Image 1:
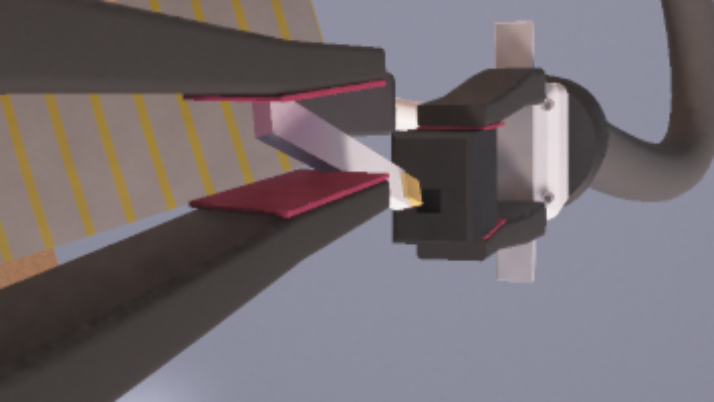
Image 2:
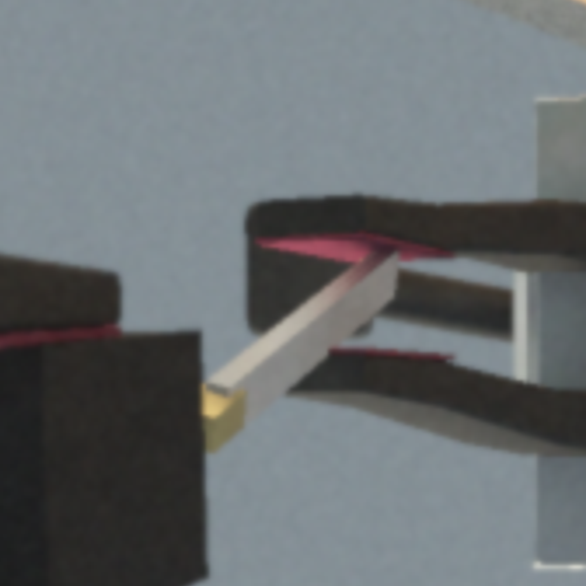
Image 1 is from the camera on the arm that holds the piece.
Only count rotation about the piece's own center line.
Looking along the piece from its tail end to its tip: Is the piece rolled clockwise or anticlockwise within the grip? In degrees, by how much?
anticlockwise, 16 degrees

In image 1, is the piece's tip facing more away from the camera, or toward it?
away

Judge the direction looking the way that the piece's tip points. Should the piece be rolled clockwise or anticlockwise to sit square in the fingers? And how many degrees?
clockwise, 16 degrees
